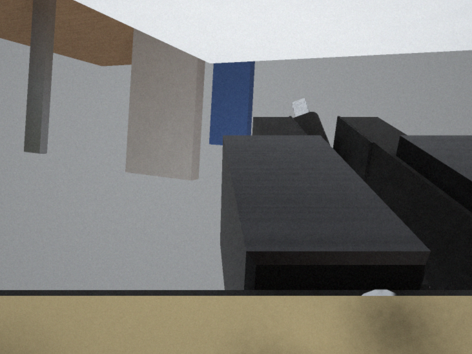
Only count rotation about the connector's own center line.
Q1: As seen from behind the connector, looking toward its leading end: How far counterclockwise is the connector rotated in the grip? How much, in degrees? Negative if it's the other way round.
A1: 28
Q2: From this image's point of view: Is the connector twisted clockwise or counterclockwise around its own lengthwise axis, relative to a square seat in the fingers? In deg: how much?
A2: counterclockwise, 28°
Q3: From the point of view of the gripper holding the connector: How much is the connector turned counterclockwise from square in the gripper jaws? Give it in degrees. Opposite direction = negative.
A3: 28
